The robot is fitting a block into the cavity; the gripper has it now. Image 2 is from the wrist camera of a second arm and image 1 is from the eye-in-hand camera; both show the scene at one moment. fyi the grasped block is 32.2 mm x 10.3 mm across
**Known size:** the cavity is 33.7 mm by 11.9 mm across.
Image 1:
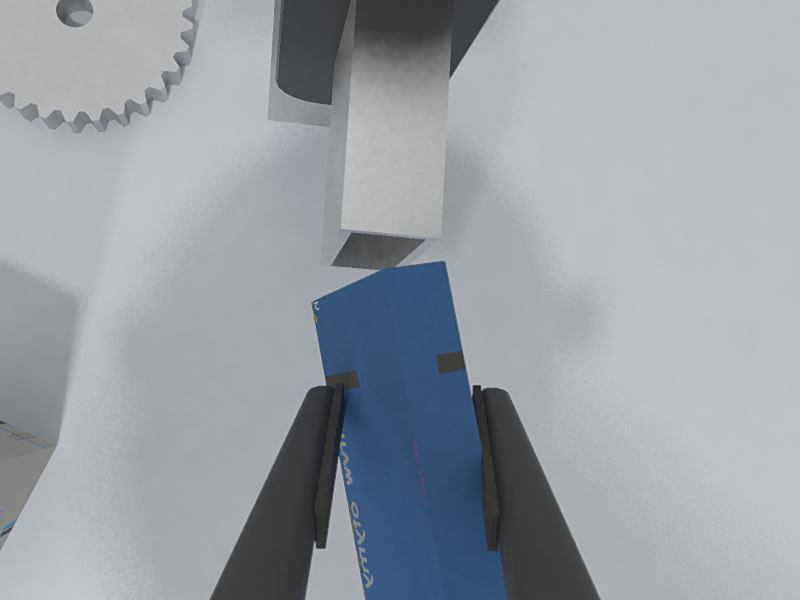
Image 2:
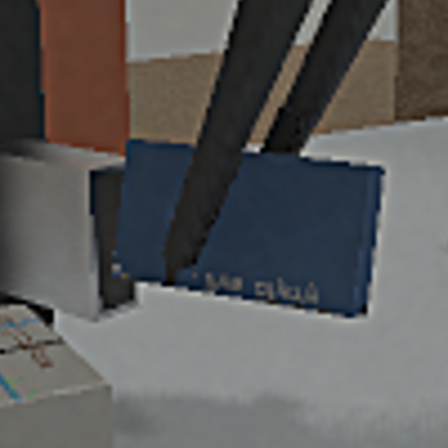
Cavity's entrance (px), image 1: [373, 254]
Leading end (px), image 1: [371, 282]
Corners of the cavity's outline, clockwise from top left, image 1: [351, 232], [426, 239], [390, 271], [330, 265]
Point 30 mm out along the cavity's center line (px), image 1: [362, 426]
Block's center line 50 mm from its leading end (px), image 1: [429, 590]
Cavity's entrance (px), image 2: [115, 241]
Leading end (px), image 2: [130, 208]
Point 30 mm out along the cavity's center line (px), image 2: [211, 266]
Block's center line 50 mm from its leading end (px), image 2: [332, 236]
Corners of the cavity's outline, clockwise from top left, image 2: [95, 177], [130, 167], [134, 300], [100, 313]
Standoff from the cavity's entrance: 6 mm
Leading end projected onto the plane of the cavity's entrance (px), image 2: [110, 203]
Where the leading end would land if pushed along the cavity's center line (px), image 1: [374, 243]
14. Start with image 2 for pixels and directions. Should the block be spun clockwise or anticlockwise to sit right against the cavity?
anticlockwise
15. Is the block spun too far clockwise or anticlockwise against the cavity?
clockwise
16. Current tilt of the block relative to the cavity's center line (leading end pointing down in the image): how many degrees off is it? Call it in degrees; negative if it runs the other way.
5
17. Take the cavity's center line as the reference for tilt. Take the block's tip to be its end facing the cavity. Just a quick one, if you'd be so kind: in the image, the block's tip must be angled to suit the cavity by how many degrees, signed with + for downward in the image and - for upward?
-5°
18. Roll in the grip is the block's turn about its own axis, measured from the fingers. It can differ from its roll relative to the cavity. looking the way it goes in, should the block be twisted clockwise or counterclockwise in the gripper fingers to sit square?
counterclockwise
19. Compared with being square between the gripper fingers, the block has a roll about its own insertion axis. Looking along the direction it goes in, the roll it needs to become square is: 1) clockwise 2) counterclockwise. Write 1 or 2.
2
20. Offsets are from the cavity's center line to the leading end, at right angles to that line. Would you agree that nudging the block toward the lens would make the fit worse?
Yes
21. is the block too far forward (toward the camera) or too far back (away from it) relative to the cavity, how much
too far forward, 5 mm
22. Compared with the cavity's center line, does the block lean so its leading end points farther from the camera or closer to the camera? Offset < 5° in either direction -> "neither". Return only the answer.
Closer
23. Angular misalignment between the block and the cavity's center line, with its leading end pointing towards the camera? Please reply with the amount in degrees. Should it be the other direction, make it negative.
13
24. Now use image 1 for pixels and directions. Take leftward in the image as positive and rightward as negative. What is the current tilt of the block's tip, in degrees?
14°
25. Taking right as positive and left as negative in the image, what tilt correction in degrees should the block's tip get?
14°
